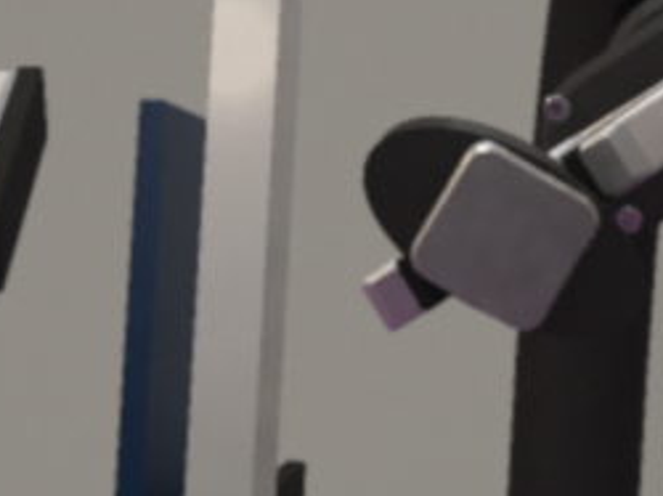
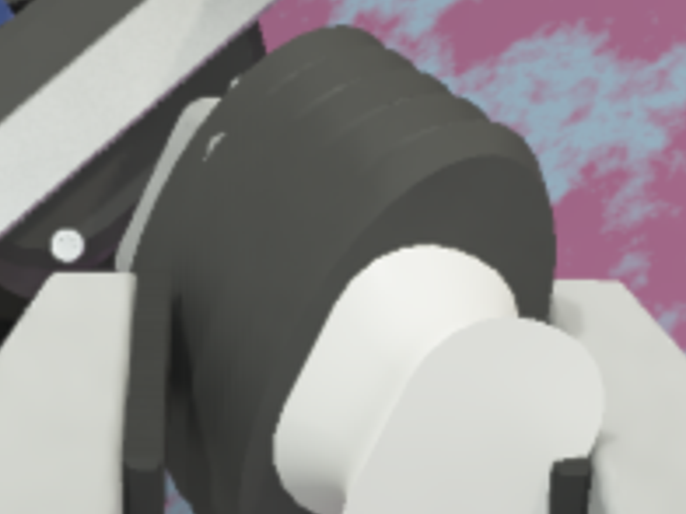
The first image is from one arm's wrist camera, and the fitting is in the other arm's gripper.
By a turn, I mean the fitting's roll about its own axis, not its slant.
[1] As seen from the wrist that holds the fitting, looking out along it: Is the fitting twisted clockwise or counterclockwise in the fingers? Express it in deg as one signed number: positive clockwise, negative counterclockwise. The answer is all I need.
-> +25

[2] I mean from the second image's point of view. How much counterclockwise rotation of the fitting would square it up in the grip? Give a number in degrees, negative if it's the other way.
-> +25
